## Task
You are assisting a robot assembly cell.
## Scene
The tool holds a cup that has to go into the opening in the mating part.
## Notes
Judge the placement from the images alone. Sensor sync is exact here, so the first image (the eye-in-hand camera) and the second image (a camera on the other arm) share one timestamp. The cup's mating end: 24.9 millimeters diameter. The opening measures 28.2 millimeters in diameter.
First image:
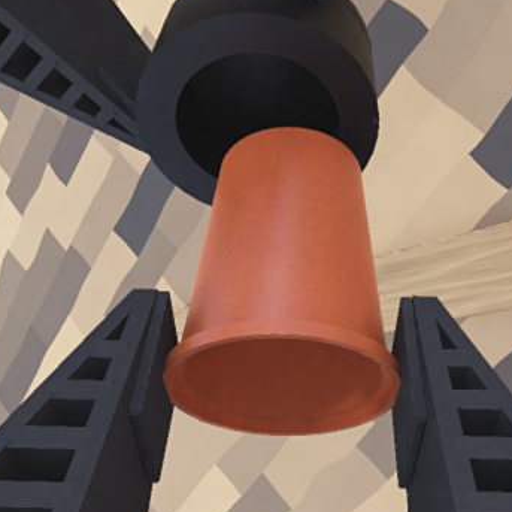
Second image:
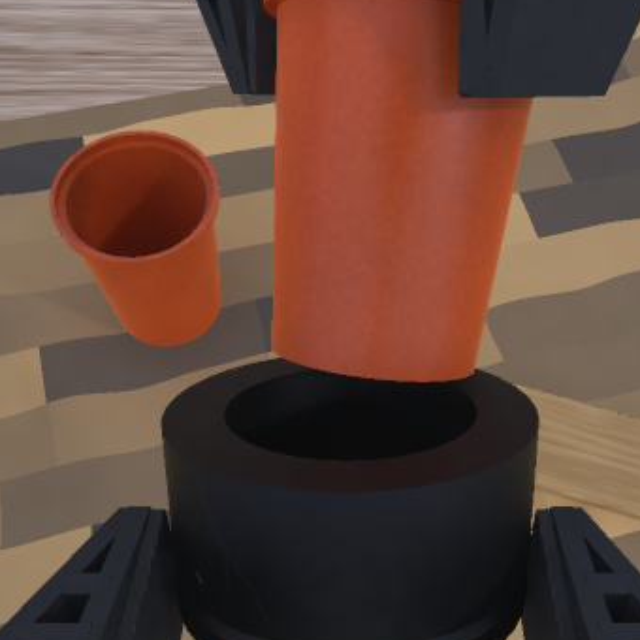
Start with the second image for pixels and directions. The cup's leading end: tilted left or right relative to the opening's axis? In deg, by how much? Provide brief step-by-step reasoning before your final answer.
Leading end at (373, 356)
30 mm back along its center line: (403, 101)
If it were straight, that would be at (373, 98)
The difference has a component of 30.6 px right
At about 8.88 px/mm, that's 30.6 / 8.88 = 3.4 mm
Its tail end leans asin(3.4 / 30) = 7° that way, so its leading end points left
So: 7° left

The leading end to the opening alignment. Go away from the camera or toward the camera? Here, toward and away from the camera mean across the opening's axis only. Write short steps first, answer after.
The second image: leading end at (373, 356), opening at (351, 407)
The first image: leading end at (291, 178), opening at (258, 126)
Let g be the gap along the axis, d the offset away from the second image's camera, and s the offset to the right in the second image
s ≈ 2.7 mm
In the second image it looks 6.2 mm out along the axis: 0.93 g + 0.36 d - 0.01 s = 6.2
In the first image it looks 7.0 mm across the axis (right is positive): 0.82 d - 0.57 s = 7.0
Solving: g = 2.7 mm, d = 10.4 mm
So: toward

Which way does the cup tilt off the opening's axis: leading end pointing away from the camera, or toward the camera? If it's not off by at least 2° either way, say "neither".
toward
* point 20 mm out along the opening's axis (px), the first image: (247, 202)
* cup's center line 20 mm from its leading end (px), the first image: (287, 272)
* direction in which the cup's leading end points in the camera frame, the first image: [0.00, -0.76, 0.65]
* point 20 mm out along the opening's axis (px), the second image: (349, 228)
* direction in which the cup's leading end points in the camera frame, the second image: [-0.11, 0.97, 0.23]
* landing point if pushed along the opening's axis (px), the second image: (373, 377)
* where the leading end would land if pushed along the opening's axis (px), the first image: (291, 169)

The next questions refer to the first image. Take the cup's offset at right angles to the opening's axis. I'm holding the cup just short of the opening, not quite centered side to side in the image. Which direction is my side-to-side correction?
Leftward.

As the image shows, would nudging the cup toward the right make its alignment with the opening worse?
Yes
